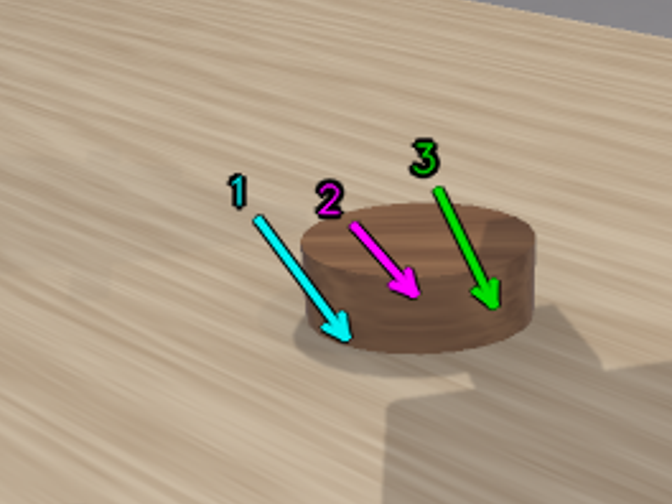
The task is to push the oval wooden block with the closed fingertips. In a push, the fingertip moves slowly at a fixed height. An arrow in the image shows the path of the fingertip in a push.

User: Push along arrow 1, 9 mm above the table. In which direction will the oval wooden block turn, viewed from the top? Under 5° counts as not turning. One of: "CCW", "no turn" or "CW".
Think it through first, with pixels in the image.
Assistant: The push goes from (258, 219) to (345, 337).
In the image, it goes mostly down.
The center of mass is at (418, 275). Projected to the push's height, it's at (418, 287).
The push's line passes left of the center of mass.
Pushing down, left of the center of mass, turns it counterclockwise.
Answer: CCW
